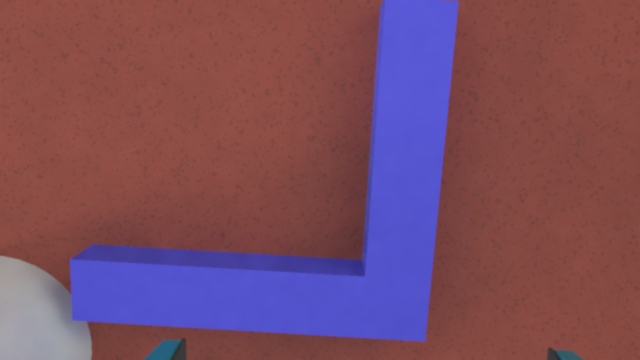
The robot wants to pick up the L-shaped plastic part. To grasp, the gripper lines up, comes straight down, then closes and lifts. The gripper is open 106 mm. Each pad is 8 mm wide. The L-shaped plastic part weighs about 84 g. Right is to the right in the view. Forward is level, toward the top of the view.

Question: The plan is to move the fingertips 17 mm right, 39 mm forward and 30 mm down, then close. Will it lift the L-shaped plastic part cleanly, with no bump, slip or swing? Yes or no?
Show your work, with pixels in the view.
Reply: Open fingertips: (254, 199) and (569, 205)
Their height above the table: 22 mm
Way in: clear.
Between the pads: nothing. They close 4 mm short of it.
Answer: No
